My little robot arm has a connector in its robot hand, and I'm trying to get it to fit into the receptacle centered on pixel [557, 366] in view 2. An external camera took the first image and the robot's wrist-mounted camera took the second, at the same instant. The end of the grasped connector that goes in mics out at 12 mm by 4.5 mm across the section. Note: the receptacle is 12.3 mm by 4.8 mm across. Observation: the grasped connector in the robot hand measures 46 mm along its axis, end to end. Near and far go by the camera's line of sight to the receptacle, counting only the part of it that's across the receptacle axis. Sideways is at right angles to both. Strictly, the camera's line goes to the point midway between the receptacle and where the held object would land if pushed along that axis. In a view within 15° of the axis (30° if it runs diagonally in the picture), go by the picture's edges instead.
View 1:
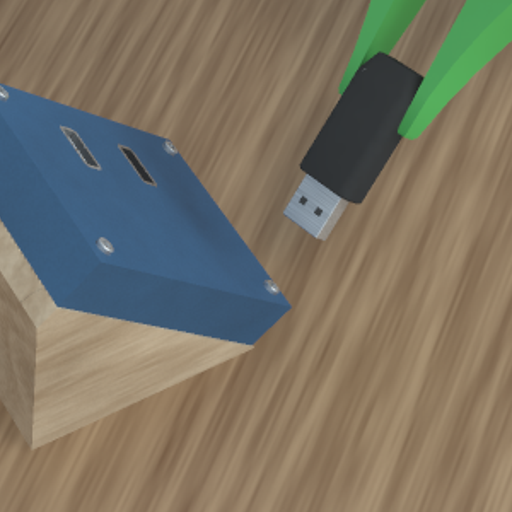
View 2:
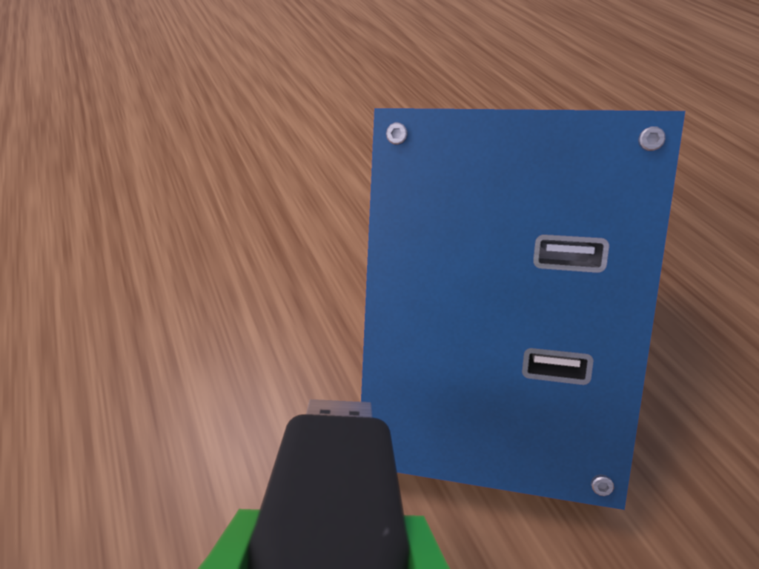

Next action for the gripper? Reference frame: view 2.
Tilt the connector's rear end 15° to the left and 2° further from the camera, pivoting on its leading end. Shift the connector 42 mm to the right and 9 mm nearer to the camera. Then slide it straight in.
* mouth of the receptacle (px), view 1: (137, 165)
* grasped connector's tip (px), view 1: (303, 227)
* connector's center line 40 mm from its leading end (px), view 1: (389, 87)
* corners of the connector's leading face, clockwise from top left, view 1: (281, 213), (291, 216), (325, 241), (315, 238)
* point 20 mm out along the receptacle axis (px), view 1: (189, 111)
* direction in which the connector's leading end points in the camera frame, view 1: [-0.47, 0.84, 0.25]
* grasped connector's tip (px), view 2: (339, 411)
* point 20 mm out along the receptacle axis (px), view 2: (574, 402)
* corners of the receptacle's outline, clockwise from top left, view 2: (529, 352), (587, 359), (585, 380), (527, 373)
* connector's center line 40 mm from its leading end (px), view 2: (329, 563)
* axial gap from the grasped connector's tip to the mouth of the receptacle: 24 mm
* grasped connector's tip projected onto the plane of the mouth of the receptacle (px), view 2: (368, 370)
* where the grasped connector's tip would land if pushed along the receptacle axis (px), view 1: (238, 290)
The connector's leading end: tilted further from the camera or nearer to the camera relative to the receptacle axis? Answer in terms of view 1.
nearer
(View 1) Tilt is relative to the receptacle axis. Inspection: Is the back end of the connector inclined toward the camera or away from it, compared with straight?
The back end is inclined 7° away from the camera.
